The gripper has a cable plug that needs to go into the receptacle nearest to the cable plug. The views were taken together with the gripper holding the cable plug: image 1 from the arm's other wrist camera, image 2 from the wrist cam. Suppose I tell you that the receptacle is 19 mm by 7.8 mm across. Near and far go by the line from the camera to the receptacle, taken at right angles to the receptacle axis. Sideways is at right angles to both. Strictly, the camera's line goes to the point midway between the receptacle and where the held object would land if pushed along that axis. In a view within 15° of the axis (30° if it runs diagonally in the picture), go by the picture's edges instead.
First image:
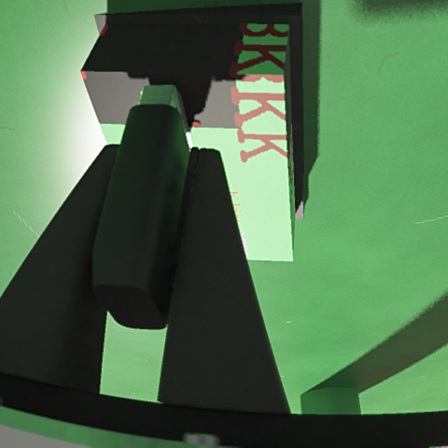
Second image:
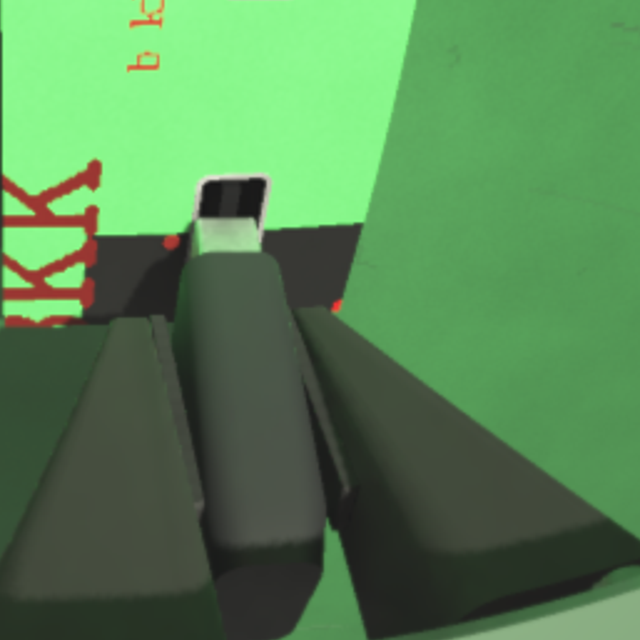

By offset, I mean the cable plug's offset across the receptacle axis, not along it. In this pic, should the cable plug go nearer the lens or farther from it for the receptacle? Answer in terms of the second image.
Nearer

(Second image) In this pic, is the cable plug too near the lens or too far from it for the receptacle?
Too far

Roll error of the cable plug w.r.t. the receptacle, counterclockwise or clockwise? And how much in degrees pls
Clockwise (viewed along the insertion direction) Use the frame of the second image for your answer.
0°

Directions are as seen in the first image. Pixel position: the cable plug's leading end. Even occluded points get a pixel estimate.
(166, 116)

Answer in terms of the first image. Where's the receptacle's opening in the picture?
(167, 122)

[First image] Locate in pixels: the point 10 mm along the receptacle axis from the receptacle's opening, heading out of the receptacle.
(158, 156)

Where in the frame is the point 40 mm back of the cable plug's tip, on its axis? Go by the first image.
(135, 279)

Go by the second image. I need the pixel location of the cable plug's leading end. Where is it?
(216, 272)

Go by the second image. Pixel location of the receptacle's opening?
(225, 238)

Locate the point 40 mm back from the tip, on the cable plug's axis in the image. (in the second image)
(252, 556)

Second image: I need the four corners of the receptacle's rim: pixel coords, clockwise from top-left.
(202, 179), (267, 176), (245, 290), (185, 293)

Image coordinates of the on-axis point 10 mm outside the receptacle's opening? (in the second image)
(240, 296)

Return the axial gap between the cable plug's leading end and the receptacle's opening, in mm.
1.8 mm

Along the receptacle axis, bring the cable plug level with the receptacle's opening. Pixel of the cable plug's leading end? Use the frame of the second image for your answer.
(214, 262)

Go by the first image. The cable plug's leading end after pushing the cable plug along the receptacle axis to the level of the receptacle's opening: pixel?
(168, 110)

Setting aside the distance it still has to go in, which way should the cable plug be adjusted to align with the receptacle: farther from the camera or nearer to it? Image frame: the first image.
Farther
